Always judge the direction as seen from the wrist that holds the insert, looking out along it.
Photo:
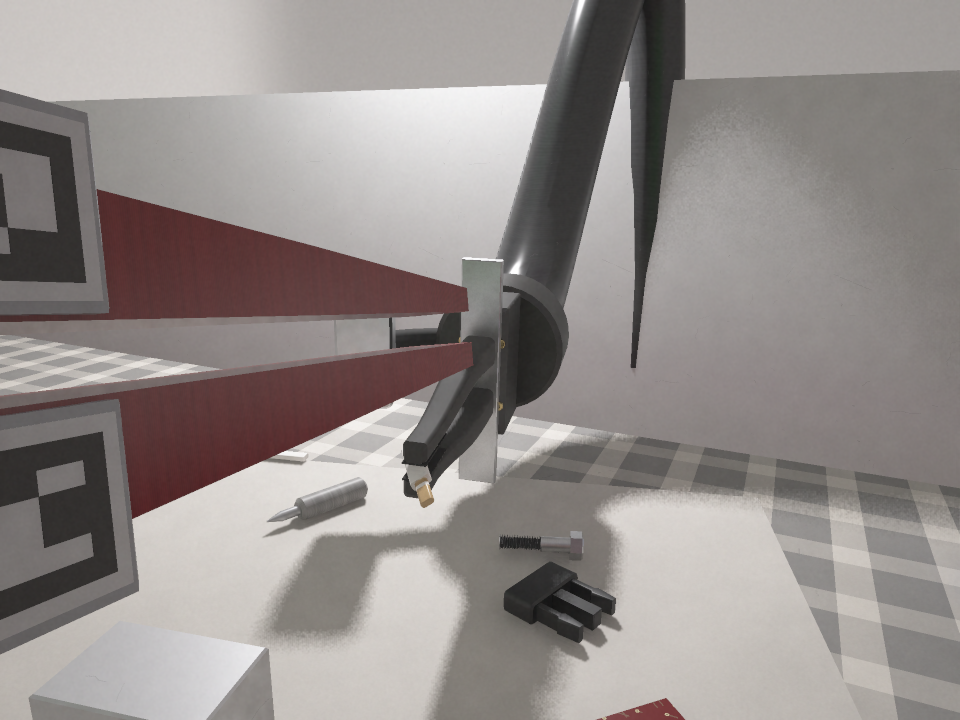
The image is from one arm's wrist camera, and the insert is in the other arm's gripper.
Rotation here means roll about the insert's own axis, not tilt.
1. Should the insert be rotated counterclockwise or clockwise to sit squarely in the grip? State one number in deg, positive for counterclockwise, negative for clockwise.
30

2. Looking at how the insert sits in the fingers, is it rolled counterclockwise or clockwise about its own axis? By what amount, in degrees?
30° clockwise
